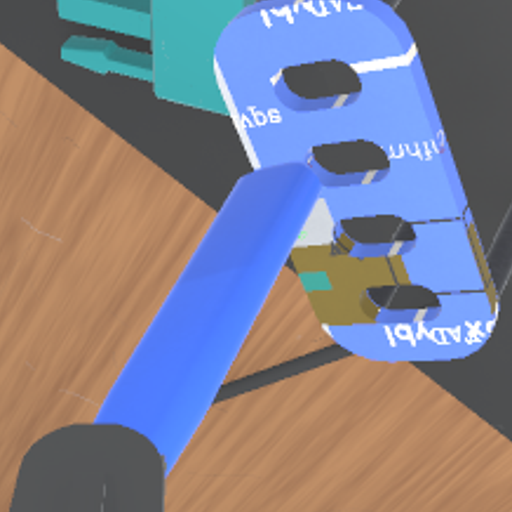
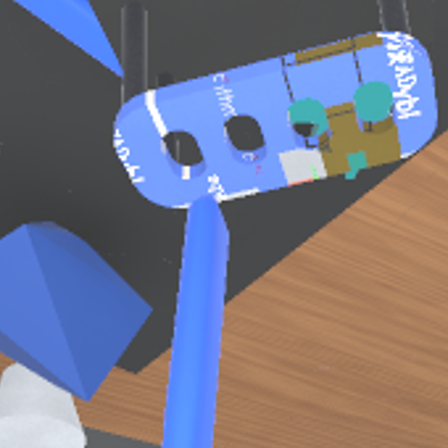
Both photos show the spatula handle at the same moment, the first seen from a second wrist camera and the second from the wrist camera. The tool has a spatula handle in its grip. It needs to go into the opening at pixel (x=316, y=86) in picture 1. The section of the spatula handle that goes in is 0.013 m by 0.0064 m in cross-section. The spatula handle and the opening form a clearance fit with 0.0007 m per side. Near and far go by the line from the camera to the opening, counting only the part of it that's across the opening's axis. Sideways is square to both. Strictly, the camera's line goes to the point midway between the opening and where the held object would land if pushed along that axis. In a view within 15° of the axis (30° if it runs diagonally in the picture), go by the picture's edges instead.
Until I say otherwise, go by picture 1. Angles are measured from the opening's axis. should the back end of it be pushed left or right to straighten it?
left
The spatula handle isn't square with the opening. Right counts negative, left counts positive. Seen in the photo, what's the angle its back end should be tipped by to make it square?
2°
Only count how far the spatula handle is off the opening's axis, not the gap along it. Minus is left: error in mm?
3 mm
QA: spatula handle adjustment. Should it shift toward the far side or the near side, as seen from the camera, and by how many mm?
Near side, 4 mm
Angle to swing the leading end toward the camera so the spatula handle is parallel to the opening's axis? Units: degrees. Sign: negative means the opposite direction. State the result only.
8
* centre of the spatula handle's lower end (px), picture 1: (285, 175)
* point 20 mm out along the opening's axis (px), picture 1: (264, 163)
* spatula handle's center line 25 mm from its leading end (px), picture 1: (231, 270)
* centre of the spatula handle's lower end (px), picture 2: (210, 208)
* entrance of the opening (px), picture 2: (183, 155)
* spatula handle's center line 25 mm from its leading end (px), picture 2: (201, 302)
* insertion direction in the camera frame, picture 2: [-0.04, -0.91, 0.42]
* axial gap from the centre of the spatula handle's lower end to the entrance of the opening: 15 mm
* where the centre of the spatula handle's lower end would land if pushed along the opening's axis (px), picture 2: (208, 152)
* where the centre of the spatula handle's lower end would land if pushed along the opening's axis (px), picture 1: (323, 117)
